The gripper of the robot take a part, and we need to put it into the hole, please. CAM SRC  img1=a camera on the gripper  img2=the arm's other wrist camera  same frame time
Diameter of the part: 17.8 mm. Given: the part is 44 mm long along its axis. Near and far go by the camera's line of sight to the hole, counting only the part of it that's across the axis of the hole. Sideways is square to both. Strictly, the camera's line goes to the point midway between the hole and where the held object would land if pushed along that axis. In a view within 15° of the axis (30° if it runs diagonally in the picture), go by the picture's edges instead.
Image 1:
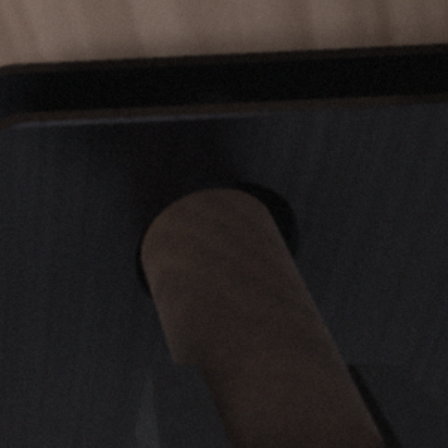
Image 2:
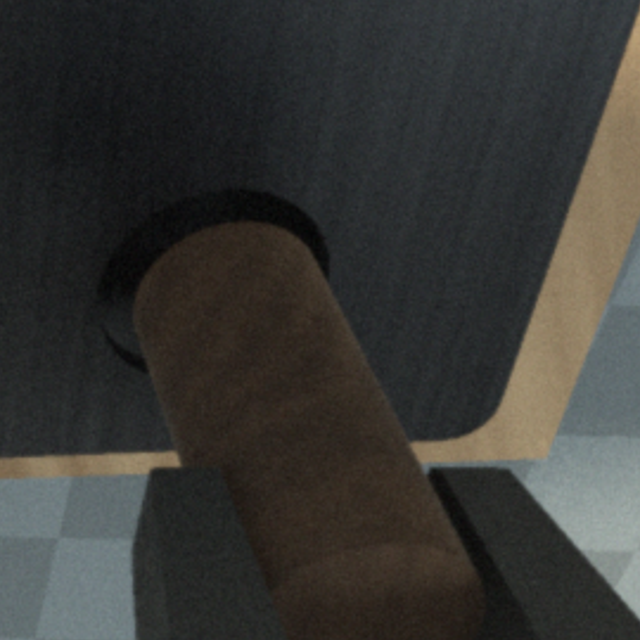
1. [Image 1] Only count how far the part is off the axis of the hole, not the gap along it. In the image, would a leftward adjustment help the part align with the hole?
No
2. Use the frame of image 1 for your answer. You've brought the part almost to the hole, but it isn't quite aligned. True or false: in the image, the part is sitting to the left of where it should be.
True
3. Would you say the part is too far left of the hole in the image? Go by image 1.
Yes
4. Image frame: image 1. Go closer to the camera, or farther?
Farther.
